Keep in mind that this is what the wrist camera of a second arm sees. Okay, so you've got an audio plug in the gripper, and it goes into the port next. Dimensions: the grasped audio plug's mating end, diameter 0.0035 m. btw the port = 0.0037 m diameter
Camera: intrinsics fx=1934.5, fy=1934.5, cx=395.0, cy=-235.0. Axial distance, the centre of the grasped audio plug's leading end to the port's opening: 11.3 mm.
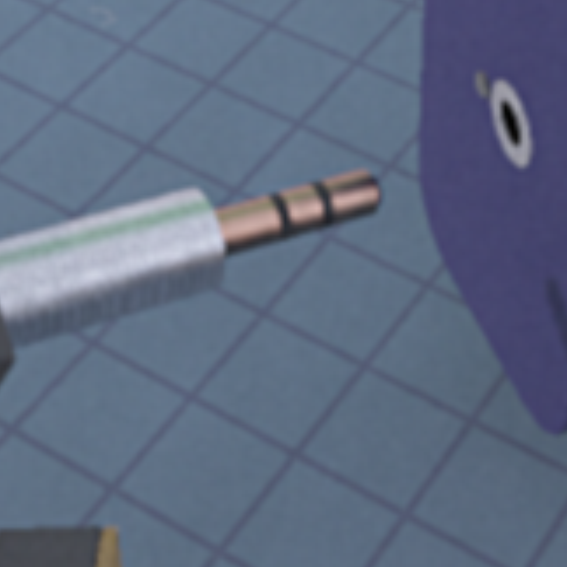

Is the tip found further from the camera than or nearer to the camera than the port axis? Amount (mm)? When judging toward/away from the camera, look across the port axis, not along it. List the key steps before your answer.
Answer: Tip at [373, 190], port at [511, 123]
Gap along the axis ≈ 11.3 mm
Pushed straight in, it lands at [509, 149]
Its miss has a component of 9.6 px further from the camera
Scale that way ≈ 4.43 px/mm
Offset = 9.6 / 4.43 = 2.2 mm
Answer: 2.2 mm further
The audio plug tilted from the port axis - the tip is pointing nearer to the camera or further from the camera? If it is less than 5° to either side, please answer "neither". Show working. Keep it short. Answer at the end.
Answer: If it were straight, the audio plug would be seen about 74° from end-on
It's seen about 65° from end-on
Its tail end leans 74 - 65 = 9° nearer to the camera, so its tip points further from the camera
Answer: further
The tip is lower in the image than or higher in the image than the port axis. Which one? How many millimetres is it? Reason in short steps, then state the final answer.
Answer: Tip at [373, 190], port at [511, 123]
Gap along the axis ≈ 11.3 mm
Pushed straight in, it lands at [509, 149]
Its miss has a component of 24.8 px toward the bottom of the picture
Scale that way ≈ 13.28 px/mm
Offset = 24.8 / 13.28 = 1.9 mm
Answer: 1.9 mm lower
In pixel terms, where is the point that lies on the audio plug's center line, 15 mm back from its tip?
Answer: [190, 242]
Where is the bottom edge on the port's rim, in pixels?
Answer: [518, 147]
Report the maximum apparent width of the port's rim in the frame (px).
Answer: 50
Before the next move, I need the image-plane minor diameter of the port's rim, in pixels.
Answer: 17
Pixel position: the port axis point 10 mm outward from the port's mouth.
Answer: [390, 158]
